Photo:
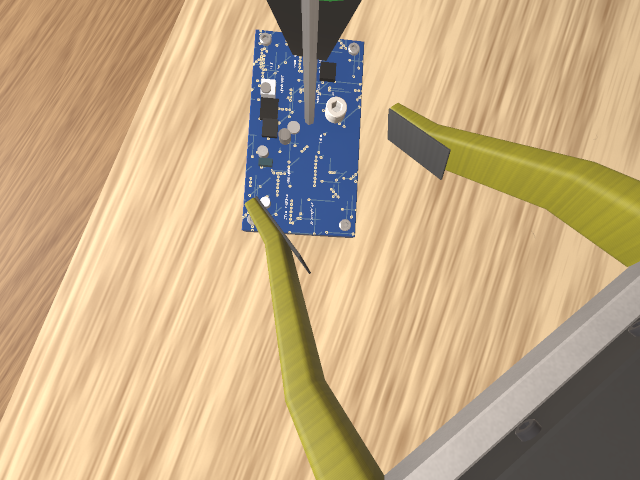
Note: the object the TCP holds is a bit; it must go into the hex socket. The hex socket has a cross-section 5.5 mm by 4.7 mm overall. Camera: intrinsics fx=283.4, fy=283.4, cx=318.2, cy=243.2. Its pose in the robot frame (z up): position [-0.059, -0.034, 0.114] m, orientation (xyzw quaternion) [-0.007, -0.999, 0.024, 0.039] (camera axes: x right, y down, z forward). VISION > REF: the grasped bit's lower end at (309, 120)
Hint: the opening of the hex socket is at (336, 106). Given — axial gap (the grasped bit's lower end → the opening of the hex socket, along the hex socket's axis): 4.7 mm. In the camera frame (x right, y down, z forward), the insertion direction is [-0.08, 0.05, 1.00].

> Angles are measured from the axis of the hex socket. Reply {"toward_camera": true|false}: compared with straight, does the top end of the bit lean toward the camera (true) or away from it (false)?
{"toward_camera": true}

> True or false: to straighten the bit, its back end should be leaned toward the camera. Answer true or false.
false

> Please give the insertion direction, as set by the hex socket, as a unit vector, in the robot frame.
[0.00, 0.00, -1.00]

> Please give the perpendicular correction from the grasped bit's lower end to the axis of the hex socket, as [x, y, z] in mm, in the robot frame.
[-13.5, -9.5, 0.0]

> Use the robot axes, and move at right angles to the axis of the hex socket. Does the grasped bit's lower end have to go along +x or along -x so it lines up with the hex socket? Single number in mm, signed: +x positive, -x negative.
-13.5

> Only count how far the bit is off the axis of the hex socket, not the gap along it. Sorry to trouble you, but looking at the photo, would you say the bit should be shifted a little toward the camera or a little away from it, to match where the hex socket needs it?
away

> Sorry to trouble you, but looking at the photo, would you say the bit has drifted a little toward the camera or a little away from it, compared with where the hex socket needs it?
toward

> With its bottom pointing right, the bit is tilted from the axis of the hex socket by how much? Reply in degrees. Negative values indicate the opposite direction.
1.2

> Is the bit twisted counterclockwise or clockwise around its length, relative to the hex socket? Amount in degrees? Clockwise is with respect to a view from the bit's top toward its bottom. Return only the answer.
clockwise, 5.4 degrees

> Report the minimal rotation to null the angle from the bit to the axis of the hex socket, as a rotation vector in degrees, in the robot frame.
[5, -2, 0]
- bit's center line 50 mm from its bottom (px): (310, 51)
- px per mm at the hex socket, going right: 2.1
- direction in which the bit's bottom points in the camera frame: [-0.04, -0.04, 1.00]
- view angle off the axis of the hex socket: 29.6 degrees
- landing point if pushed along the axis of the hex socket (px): (309, 125)
